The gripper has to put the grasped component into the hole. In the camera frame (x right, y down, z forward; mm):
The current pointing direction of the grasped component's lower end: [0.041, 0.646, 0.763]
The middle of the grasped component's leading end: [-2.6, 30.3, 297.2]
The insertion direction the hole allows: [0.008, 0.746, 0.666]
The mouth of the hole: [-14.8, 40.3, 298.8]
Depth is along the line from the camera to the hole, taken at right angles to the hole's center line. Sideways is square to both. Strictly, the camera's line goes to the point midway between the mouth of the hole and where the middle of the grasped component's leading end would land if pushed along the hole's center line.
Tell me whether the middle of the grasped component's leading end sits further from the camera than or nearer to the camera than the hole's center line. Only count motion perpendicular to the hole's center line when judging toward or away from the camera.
Further
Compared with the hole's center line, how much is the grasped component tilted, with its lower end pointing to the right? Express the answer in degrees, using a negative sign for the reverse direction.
2
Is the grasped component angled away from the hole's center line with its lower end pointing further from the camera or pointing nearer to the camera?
Further
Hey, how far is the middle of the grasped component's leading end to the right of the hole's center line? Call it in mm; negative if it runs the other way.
12.6
